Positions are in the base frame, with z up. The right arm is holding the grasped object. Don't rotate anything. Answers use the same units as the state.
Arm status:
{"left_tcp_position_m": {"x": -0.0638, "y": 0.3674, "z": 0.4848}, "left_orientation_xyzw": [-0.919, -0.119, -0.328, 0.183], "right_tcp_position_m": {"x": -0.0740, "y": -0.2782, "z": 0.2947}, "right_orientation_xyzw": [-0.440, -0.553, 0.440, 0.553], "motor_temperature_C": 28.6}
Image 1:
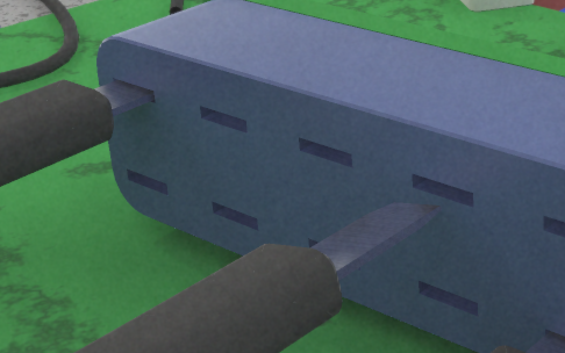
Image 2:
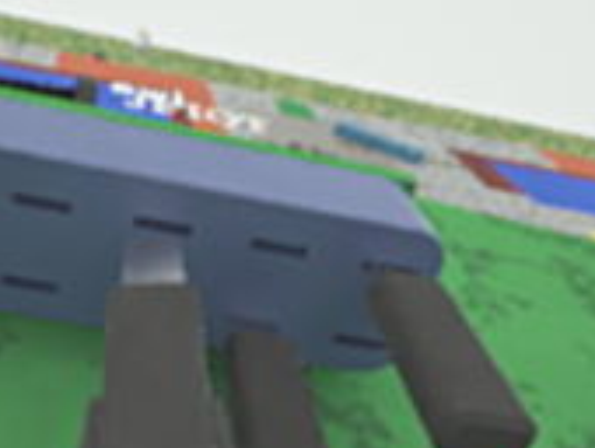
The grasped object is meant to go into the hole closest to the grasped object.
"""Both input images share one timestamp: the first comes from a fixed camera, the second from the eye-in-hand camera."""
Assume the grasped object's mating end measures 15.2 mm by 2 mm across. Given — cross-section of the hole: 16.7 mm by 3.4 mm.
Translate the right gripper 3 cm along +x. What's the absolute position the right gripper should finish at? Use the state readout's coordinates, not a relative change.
{"x": -0.0440, "y": -0.2782, "z": 0.2947}
